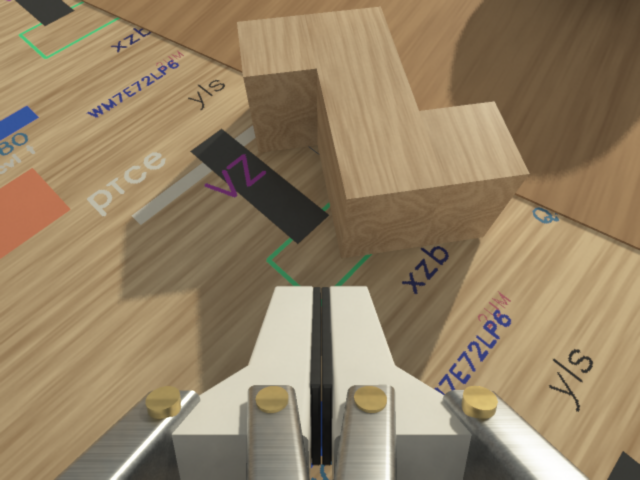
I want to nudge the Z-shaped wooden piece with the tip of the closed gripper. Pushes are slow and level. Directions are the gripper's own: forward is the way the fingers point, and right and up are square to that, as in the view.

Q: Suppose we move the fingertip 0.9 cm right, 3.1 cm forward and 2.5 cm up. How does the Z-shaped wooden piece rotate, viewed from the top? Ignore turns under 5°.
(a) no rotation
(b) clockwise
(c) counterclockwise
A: a

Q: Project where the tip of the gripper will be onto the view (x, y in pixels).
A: [352, 177]
